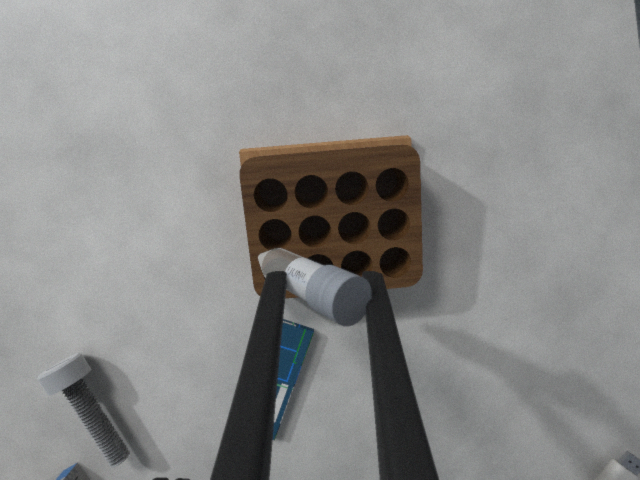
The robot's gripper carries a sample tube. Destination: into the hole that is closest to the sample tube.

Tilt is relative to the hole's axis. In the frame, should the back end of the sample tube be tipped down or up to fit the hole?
up
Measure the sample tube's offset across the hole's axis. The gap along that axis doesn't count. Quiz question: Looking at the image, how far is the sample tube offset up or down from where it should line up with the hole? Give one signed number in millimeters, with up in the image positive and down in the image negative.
-2.8 mm
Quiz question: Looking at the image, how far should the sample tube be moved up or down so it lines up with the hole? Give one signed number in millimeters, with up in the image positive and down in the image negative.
+2.8 mm
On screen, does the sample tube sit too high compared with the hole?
No
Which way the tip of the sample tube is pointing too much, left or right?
It points too much to the left.
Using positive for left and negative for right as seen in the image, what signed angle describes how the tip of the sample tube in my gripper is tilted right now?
35°
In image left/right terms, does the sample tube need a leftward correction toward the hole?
No
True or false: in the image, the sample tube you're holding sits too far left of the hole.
True
